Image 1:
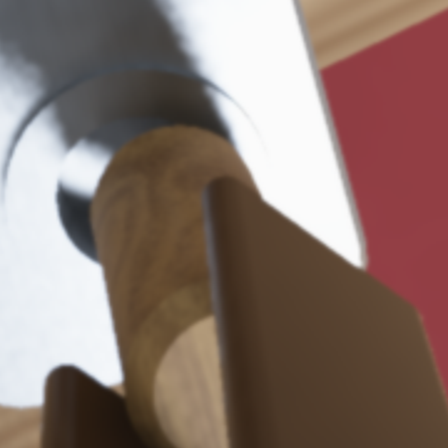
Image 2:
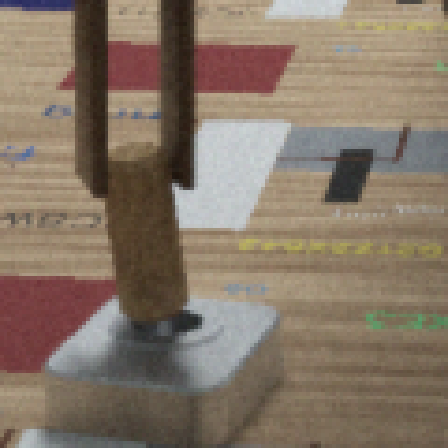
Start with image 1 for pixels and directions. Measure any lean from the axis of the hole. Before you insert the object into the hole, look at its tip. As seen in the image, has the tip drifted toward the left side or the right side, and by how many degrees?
The left side, 3.9 degrees

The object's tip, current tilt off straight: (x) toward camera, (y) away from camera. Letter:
y

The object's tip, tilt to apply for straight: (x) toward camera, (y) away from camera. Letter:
x

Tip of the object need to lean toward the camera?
Yes

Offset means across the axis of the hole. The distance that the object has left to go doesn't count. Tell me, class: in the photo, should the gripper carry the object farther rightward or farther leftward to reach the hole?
It should carry it farther leftward.

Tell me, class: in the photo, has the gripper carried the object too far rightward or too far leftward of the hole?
It has carried it too far rightward.

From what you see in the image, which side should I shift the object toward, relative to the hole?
The left
